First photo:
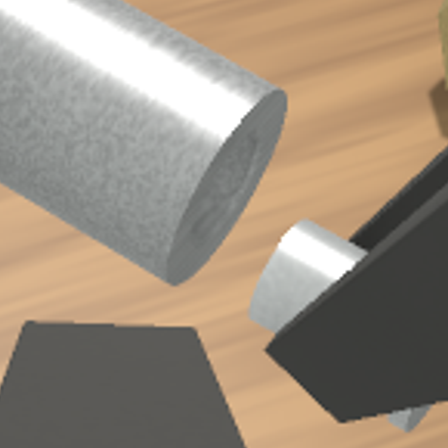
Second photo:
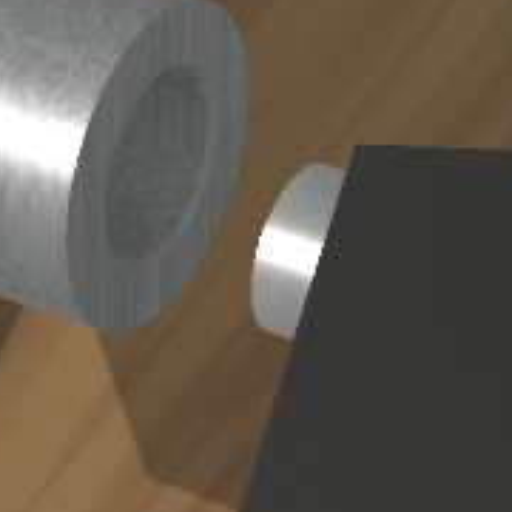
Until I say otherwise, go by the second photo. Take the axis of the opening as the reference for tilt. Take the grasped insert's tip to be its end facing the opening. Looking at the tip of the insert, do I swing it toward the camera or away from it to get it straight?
Toward
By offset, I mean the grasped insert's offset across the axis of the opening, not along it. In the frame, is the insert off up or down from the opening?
down
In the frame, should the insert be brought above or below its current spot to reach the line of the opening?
Above
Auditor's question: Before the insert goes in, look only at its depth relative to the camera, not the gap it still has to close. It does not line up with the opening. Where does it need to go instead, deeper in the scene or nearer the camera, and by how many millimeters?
Nearer the camera, 4 mm
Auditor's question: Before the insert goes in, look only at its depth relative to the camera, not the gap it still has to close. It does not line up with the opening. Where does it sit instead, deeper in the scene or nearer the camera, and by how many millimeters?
Deeper in the scene, 4 mm
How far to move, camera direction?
4 mm toward the camera.
